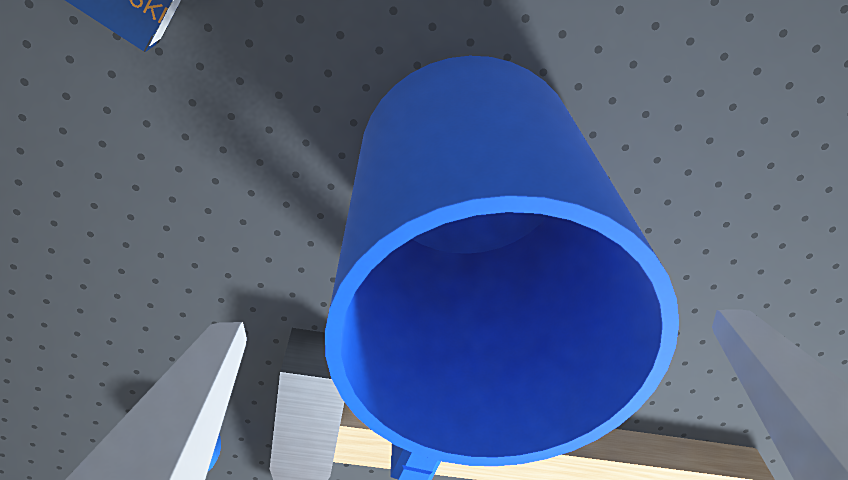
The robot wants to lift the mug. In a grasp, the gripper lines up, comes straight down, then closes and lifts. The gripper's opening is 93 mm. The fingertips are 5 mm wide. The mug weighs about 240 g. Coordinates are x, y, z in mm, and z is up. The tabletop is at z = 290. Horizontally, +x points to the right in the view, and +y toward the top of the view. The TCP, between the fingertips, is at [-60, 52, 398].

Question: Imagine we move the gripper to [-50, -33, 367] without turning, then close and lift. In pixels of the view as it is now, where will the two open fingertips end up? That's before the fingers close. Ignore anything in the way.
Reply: [340, 475] and [636, 468]

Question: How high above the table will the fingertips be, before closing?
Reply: 77 mm

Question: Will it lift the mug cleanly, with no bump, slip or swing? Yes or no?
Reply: No

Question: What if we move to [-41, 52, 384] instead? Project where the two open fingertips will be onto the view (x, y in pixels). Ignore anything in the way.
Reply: [344, 287] and [772, 276]

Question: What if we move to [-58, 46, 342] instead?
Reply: [301, 218] and [631, 209]
